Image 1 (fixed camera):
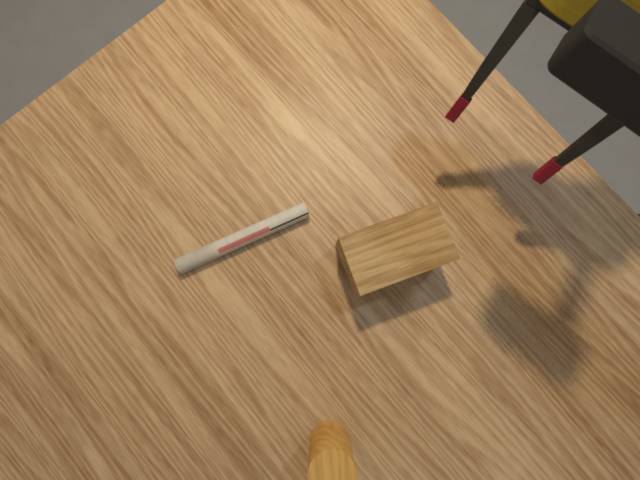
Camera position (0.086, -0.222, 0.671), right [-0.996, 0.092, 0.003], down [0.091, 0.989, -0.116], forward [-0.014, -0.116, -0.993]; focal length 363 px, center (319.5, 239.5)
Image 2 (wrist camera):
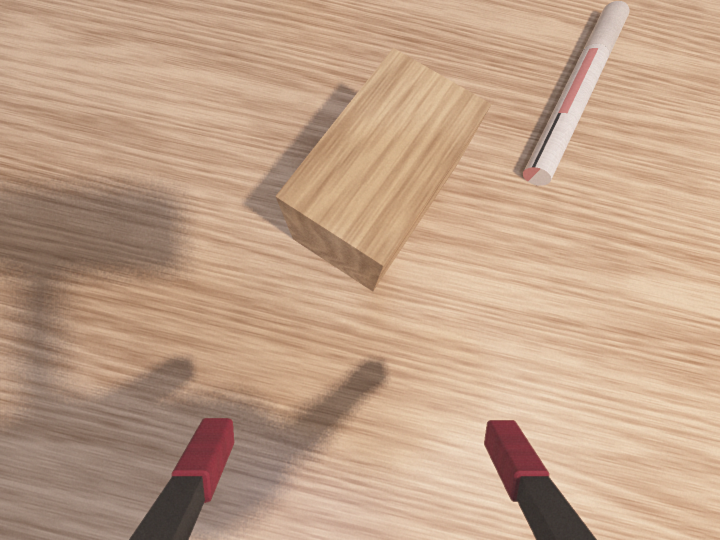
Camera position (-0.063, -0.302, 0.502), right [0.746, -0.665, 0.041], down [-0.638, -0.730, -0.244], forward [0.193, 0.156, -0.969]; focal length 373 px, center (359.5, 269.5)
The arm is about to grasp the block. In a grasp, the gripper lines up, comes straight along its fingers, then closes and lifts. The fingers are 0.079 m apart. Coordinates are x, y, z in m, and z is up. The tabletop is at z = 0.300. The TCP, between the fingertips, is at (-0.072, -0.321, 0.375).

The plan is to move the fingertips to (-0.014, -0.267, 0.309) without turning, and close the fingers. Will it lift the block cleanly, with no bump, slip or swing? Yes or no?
No

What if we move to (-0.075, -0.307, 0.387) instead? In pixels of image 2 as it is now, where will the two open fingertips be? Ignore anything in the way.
(185, 405) and (460, 407)

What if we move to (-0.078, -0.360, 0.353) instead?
(307, 522) and (529, 521)
